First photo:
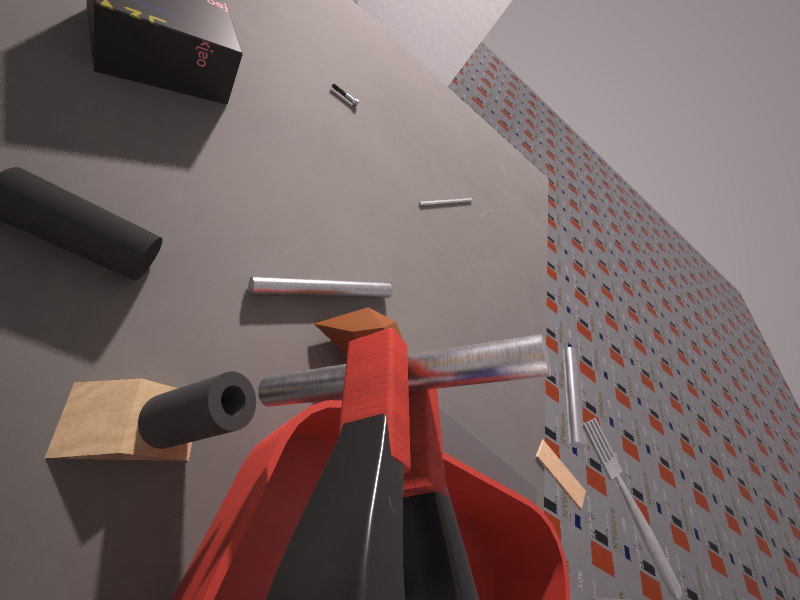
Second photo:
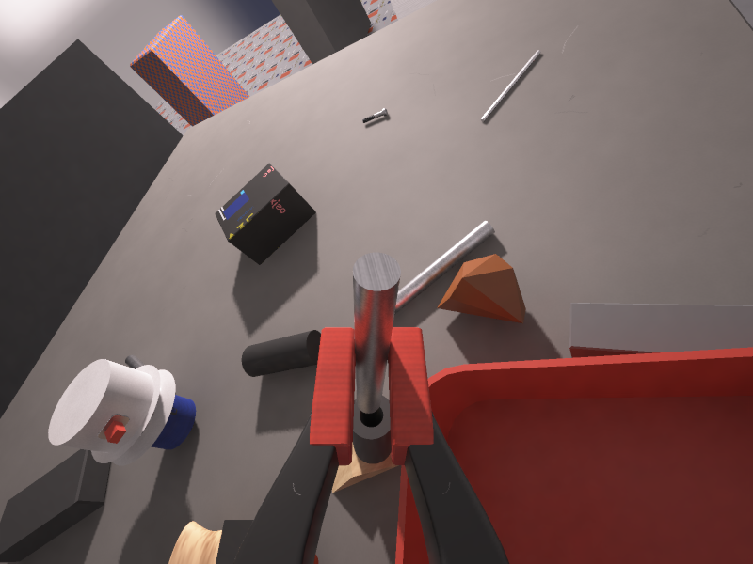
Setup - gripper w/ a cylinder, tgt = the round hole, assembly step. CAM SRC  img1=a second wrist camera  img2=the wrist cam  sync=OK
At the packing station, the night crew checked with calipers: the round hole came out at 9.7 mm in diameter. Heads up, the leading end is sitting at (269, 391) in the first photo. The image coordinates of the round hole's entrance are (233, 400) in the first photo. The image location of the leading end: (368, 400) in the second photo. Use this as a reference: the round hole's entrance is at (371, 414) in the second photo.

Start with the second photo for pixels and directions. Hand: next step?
Tilt the cylinder's tail end 2° left and 6° to the far side, pivoting on its leading end. Shift the cylinder 1 mm right and 1 mm to the far side. Then push it straight in.
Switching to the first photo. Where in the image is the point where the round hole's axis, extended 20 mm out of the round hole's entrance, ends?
(281, 386)
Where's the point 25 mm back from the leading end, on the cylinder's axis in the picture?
(337, 382)
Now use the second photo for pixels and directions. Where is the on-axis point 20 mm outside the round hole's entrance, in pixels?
(370, 393)
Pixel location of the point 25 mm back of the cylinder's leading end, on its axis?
(370, 375)
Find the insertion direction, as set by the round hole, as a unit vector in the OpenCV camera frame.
[0.01, 0.68, 0.73]
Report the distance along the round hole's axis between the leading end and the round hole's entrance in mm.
16 mm
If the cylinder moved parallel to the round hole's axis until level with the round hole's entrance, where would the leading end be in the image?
(369, 417)
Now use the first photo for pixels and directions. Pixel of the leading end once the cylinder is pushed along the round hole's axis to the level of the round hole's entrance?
(231, 402)
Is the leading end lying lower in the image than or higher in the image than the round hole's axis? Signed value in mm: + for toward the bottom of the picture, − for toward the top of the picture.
0
